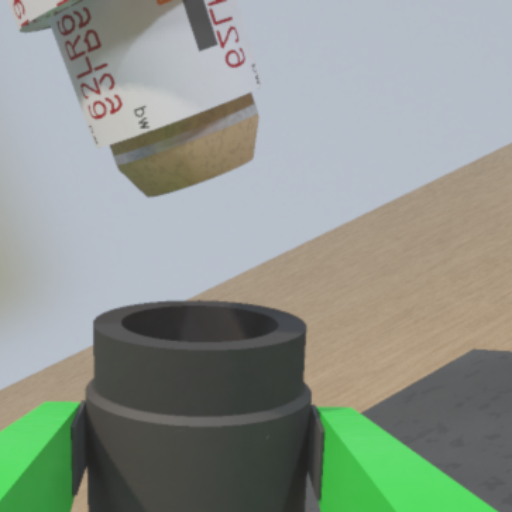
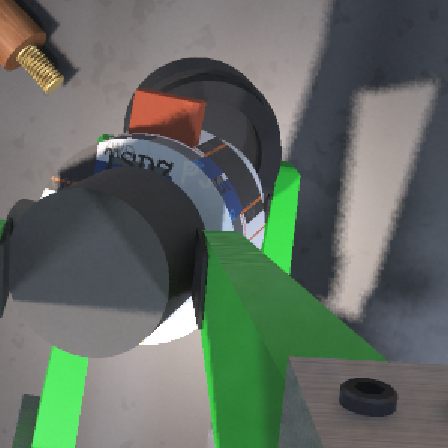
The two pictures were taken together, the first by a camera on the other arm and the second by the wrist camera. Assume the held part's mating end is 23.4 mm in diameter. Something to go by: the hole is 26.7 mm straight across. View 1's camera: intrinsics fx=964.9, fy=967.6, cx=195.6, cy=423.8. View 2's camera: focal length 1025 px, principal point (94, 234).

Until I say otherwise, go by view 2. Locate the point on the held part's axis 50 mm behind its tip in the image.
(133, 242)
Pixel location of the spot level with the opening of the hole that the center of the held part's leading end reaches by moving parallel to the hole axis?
(201, 168)
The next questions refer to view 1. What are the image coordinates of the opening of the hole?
(199, 322)
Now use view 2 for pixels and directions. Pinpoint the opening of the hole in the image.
(205, 155)
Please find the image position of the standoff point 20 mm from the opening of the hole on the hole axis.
(213, 173)
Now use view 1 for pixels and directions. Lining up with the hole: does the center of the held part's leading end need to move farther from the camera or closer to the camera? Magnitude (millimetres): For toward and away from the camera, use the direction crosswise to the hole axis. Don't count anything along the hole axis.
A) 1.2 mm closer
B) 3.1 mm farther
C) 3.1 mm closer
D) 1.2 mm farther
B
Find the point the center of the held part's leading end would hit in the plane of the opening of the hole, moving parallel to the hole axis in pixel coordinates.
(197, 326)
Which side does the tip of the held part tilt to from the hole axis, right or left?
right
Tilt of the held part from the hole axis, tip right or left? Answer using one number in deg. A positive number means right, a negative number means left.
20
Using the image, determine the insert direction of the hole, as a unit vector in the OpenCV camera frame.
[-0.02, 0.94, 0.33]
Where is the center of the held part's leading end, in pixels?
(199, 177)
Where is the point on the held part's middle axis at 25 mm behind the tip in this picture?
(144, 15)
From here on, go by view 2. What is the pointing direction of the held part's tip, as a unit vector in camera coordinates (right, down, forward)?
[0.37, -0.22, 0.90]
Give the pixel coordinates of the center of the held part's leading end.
(210, 191)
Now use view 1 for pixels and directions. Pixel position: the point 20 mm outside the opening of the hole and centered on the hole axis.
(201, 201)
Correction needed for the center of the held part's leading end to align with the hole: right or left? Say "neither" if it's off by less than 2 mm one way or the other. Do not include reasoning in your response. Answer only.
neither
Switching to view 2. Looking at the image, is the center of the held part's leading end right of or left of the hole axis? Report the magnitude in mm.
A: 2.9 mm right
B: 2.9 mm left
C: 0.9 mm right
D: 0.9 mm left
D
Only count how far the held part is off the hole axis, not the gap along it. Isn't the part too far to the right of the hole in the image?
No
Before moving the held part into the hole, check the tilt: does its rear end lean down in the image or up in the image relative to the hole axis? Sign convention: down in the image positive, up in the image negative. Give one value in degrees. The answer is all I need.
-2
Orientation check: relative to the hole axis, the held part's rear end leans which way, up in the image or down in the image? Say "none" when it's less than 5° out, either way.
none
